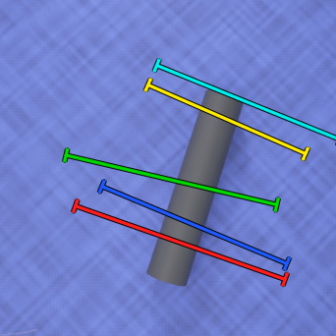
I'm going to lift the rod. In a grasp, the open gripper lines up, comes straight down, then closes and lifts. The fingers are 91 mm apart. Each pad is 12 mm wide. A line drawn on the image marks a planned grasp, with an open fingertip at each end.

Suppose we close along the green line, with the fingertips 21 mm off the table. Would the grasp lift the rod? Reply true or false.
false
